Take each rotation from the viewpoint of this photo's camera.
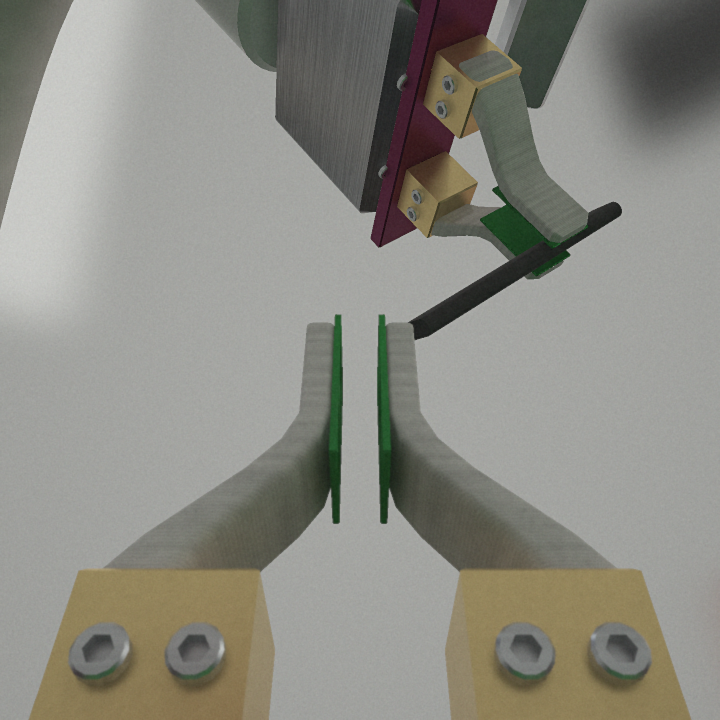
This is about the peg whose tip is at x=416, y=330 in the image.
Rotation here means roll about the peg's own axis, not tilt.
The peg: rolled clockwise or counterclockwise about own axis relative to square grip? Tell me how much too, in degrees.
28° clockwise
